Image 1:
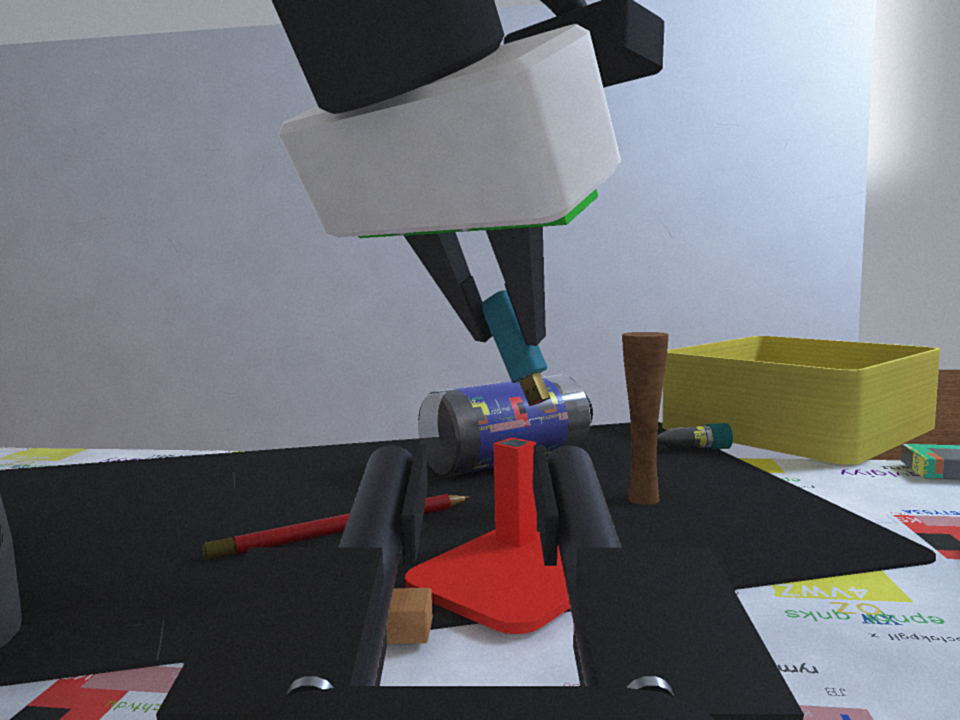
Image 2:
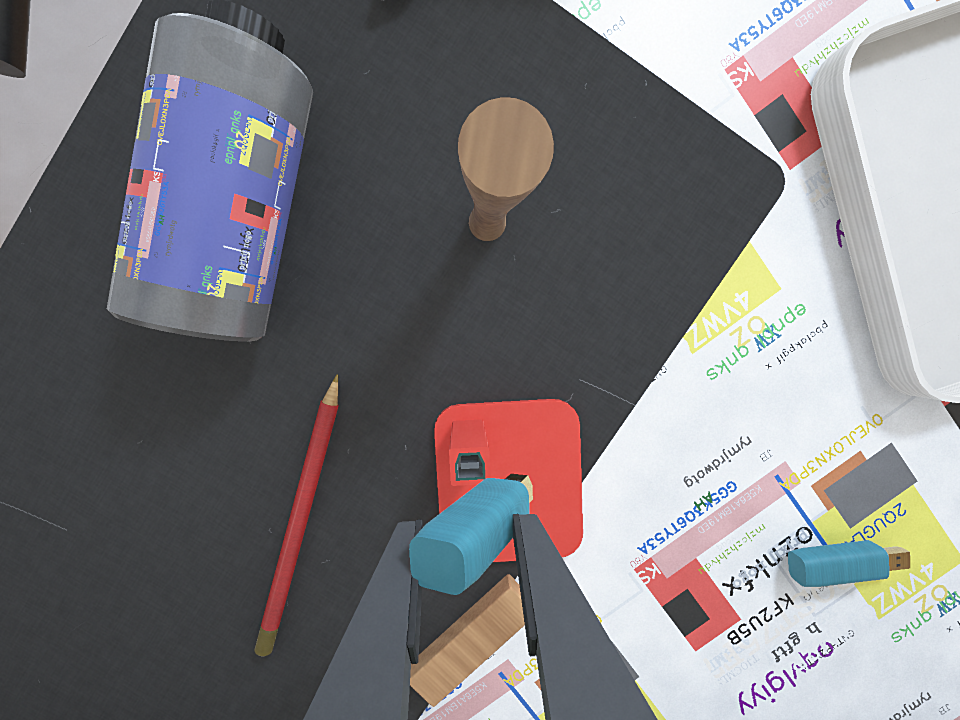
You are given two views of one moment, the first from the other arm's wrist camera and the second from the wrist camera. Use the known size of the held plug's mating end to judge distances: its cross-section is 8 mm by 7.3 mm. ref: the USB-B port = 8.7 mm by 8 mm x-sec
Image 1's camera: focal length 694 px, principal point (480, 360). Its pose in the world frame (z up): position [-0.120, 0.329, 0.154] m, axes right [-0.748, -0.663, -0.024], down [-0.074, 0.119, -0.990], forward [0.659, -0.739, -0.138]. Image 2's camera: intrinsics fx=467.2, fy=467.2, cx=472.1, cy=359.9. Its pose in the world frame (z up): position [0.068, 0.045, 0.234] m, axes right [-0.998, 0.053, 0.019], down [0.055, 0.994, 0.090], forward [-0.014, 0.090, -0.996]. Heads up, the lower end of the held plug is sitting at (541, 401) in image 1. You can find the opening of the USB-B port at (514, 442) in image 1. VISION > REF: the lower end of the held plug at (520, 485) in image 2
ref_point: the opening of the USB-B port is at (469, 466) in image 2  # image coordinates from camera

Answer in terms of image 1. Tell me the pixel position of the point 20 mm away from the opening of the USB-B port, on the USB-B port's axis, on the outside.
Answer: (513, 398)

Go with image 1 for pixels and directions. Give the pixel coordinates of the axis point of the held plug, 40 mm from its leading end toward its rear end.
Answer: (505, 316)

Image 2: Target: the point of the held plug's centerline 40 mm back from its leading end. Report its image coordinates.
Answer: (458, 544)

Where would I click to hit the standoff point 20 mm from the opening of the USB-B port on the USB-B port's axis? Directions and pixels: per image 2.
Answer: (470, 486)

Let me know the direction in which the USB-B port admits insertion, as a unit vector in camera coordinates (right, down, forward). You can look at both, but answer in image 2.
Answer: [-0.02, -0.09, 1.00]

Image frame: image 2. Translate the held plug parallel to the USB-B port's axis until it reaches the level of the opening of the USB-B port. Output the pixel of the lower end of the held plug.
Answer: (513, 464)

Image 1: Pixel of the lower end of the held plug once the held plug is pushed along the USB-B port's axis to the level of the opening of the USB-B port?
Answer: (541, 448)

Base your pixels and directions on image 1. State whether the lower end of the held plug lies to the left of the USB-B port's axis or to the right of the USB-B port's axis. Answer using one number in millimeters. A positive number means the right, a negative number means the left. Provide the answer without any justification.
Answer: 11.7

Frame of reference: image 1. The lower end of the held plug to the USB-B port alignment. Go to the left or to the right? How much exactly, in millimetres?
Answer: Left, 11.7 mm

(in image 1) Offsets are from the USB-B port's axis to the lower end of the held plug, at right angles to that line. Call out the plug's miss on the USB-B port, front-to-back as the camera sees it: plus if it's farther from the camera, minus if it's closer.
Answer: -9.6 mm

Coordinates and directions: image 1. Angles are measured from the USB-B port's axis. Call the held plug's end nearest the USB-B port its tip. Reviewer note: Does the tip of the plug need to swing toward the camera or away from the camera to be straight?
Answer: The tip needs to swing 18° away from the camera.

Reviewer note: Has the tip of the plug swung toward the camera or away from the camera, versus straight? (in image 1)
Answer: The tip has swung 18° toward the camera.

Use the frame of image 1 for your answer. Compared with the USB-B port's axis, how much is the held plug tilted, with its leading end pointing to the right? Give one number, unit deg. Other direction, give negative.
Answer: 22

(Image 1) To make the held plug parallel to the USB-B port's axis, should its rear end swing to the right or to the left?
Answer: Right
